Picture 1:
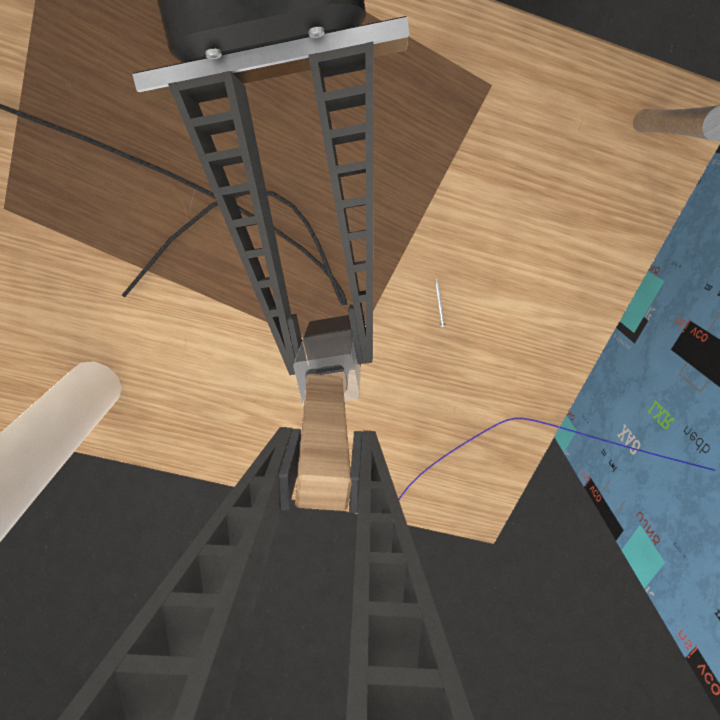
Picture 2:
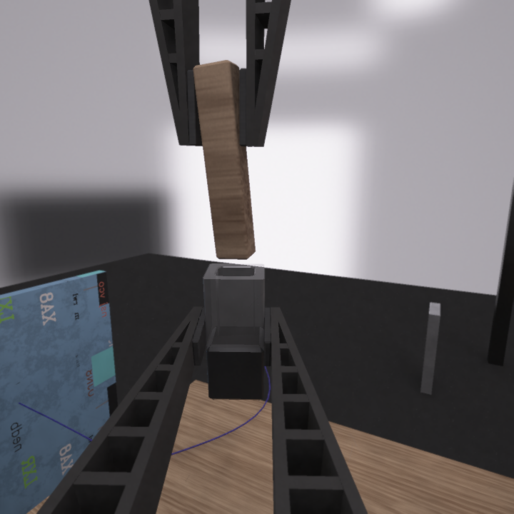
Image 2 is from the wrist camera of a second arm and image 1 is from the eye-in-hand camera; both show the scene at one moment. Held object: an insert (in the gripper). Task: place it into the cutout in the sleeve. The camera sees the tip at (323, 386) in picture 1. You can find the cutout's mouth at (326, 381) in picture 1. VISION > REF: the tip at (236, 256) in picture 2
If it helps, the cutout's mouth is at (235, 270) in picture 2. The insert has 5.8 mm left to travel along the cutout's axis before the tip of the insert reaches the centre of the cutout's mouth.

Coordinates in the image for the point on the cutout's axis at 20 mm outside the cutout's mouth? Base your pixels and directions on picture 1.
(322, 406)

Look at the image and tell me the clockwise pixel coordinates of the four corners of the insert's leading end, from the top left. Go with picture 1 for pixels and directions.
(309, 375), (340, 378), (337, 397), (307, 394)

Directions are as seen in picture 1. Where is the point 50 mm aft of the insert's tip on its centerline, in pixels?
(323, 465)

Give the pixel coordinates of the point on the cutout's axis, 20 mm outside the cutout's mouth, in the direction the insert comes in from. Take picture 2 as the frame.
(234, 217)

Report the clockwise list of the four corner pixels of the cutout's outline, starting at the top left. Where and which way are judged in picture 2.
(218, 266), (254, 266), (253, 275), (214, 275)

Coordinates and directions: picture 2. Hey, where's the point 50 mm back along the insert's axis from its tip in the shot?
(220, 108)

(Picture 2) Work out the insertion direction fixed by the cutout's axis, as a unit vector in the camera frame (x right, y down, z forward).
[0.00, 0.96, 0.28]

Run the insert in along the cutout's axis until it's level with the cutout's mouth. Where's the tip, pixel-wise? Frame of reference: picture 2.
(236, 271)

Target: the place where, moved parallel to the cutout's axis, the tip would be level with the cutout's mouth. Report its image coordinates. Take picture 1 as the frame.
(325, 379)

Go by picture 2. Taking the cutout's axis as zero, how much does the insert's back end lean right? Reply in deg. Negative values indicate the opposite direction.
-5

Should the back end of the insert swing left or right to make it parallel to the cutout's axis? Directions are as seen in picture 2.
Right

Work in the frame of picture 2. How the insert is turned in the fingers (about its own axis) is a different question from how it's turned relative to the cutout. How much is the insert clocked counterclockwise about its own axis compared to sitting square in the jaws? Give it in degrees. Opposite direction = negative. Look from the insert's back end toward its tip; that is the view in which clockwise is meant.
-6

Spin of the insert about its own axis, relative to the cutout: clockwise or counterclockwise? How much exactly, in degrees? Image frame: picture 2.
Clockwise, 18°

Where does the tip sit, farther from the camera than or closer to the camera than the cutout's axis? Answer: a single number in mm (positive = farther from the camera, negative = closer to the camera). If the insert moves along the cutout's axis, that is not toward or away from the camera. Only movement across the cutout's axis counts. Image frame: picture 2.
-1

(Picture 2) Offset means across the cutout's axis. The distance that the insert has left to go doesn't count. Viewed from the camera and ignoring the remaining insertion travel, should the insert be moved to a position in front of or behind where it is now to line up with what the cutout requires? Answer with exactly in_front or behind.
behind

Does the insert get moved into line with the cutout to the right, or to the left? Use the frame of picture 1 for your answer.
right

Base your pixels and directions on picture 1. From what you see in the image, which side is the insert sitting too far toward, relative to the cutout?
The left
